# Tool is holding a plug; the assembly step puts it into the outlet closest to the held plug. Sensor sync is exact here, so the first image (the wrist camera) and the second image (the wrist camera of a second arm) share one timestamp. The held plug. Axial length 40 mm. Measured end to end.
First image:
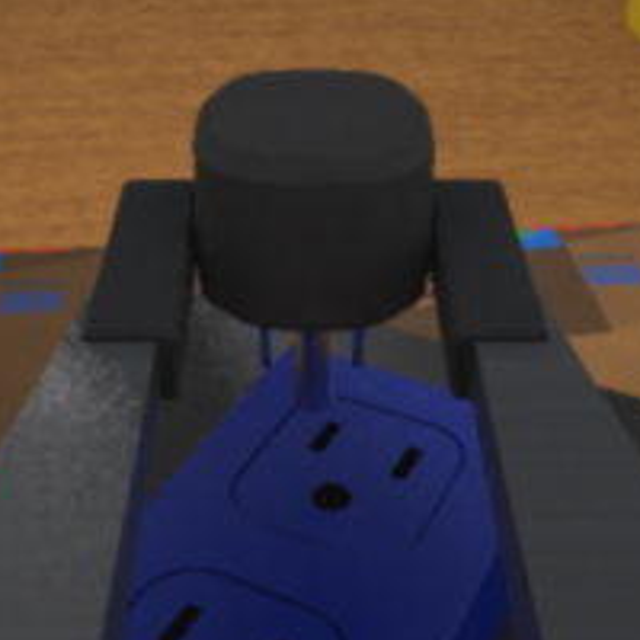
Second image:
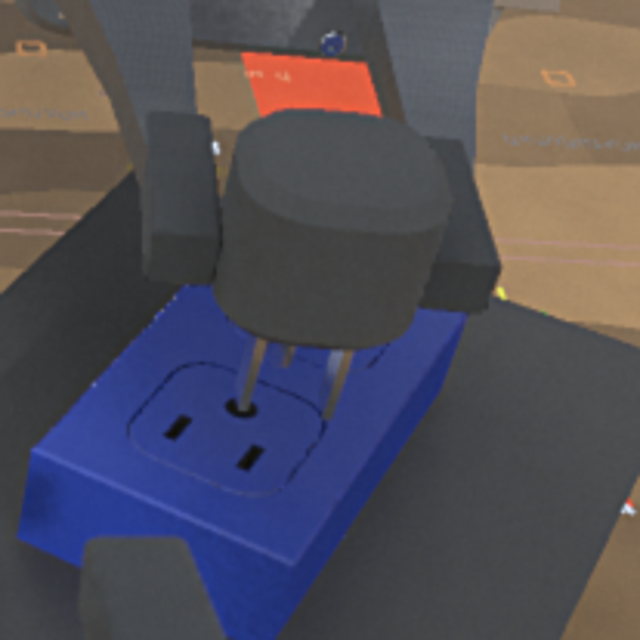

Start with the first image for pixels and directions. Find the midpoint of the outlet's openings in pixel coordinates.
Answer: (350, 471)

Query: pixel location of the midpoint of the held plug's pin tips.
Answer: (311, 377)

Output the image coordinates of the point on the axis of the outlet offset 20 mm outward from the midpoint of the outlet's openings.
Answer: (353, 352)

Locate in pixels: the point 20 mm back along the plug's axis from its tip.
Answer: (312, 251)

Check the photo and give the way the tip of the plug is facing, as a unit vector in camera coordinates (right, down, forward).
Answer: [0.00, 0.89, 0.47]

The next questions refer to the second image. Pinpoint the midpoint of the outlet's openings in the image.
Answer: (226, 426)

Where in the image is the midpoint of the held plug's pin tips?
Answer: (280, 383)

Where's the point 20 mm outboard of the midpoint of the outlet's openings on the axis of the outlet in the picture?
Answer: (253, 326)

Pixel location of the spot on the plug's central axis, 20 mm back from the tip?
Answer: (311, 276)

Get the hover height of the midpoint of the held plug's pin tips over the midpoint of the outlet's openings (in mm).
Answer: 13

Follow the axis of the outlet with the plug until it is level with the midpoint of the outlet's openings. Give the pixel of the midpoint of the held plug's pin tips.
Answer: (261, 446)

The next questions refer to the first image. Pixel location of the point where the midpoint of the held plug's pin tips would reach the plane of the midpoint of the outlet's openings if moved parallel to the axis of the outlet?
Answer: (311, 450)

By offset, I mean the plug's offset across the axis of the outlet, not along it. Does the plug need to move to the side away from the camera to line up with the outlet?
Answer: No

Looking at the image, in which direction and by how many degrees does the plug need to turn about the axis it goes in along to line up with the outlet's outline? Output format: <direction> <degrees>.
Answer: clockwise 27

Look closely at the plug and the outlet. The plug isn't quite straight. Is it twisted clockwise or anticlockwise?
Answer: anticlockwise
